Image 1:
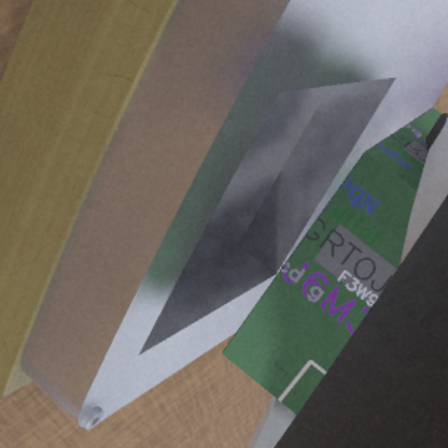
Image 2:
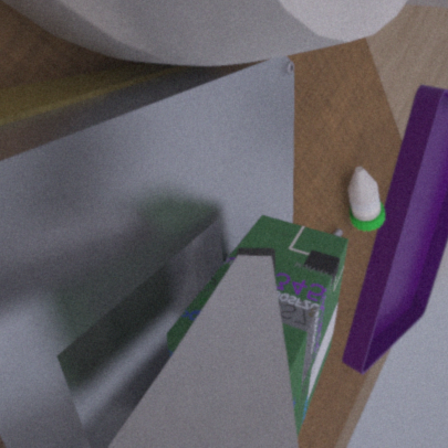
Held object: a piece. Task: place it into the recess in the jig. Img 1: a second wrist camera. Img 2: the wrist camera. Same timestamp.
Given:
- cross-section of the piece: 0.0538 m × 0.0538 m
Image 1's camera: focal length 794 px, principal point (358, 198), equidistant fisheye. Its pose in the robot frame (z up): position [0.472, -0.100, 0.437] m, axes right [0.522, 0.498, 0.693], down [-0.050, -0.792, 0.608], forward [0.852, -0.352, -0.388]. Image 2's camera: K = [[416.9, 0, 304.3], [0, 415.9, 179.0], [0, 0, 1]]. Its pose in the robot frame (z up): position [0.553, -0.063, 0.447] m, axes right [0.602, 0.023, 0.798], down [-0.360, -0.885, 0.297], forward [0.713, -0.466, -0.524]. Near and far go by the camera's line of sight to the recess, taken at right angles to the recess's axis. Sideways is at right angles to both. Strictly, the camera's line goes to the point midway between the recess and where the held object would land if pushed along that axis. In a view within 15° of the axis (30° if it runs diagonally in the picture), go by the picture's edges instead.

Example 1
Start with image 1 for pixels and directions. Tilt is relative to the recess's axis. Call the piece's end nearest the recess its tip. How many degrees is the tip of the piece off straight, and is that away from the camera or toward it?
6°, toward the camera
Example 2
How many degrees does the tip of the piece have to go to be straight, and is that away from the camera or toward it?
6°, away from the camera
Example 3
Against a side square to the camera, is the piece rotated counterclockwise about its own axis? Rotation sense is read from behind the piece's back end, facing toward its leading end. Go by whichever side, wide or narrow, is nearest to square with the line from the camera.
yes
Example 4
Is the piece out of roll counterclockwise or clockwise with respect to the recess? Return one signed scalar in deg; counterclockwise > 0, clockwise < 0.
1
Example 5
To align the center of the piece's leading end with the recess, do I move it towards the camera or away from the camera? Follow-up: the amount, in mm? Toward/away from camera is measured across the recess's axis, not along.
15.4 mm towards
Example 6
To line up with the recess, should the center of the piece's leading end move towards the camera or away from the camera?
towards
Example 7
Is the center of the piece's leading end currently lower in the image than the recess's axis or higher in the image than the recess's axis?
higher
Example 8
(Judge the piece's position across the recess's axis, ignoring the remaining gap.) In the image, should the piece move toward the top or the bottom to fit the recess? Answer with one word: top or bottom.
bottom
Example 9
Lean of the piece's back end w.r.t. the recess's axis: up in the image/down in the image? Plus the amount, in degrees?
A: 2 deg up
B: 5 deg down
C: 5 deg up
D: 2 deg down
D
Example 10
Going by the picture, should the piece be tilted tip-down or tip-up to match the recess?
tip-down
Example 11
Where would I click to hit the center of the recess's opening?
(277, 204)
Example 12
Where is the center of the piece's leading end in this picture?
(334, 221)
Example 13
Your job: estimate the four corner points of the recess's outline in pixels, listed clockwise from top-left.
(279, 92), (396, 77), (276, 274), (138, 355)
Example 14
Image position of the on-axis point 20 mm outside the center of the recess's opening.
(355, 263)
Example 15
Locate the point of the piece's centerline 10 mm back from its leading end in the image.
(370, 249)
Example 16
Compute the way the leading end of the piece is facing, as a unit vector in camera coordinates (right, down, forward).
[-0.78, -0.62, 0.09]
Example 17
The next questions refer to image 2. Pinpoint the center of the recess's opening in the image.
(169, 348)
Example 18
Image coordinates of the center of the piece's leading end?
(224, 326)
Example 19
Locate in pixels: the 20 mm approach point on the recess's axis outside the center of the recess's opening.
(226, 374)
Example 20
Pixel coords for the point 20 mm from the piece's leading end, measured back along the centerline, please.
(281, 347)
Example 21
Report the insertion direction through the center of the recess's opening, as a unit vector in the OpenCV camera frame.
[-0.91, -0.21, 0.36]
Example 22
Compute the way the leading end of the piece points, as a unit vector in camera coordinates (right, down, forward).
[-0.94, -0.24, 0.26]
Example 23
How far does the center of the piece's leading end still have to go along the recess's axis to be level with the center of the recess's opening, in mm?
8.3 mm
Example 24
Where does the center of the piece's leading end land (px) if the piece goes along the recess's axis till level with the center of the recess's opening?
(203, 317)
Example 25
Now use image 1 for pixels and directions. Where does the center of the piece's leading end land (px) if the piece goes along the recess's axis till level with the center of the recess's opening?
(304, 198)
